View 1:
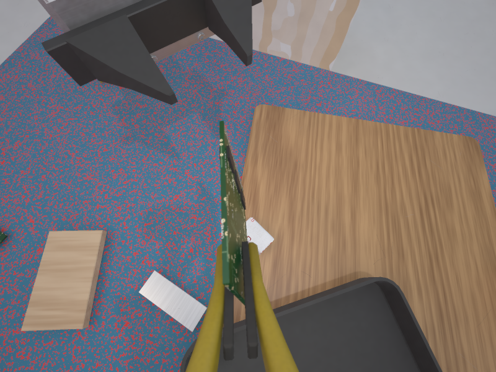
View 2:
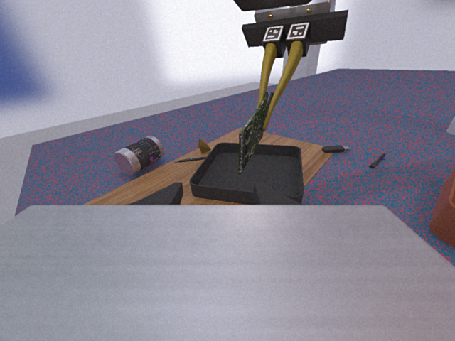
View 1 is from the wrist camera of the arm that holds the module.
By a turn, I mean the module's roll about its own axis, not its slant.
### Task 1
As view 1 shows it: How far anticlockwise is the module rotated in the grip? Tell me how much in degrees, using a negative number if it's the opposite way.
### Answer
+9.7
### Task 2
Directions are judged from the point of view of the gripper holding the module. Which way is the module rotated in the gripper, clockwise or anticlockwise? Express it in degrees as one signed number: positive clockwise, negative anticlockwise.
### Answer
-9.7
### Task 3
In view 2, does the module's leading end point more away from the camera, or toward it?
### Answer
toward
